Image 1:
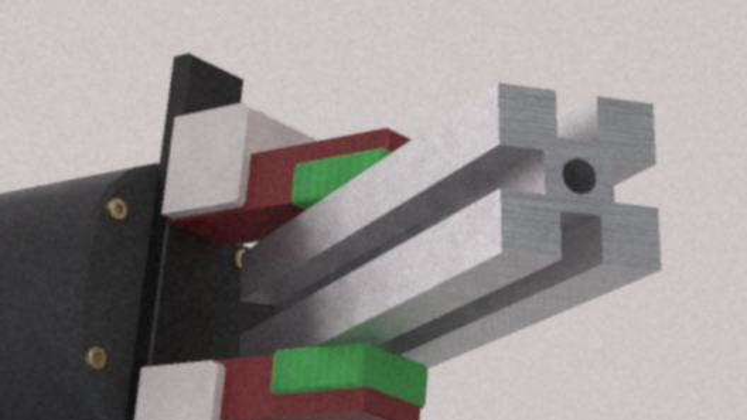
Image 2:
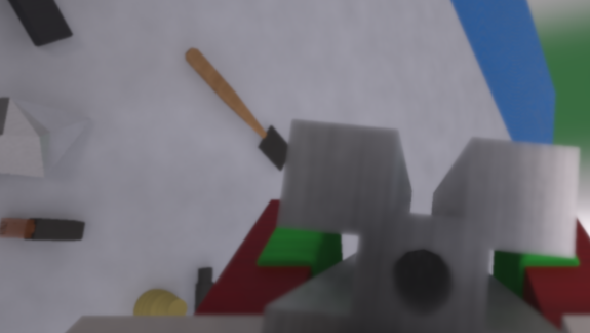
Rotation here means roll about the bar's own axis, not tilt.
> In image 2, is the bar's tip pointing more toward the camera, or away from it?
Away
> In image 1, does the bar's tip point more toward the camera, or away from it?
Toward
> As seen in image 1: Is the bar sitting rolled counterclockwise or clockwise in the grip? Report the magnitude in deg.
6 deg counterclockwise
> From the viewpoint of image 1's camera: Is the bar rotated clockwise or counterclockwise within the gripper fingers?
Counterclockwise
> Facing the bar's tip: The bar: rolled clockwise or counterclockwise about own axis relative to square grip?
Counterclockwise
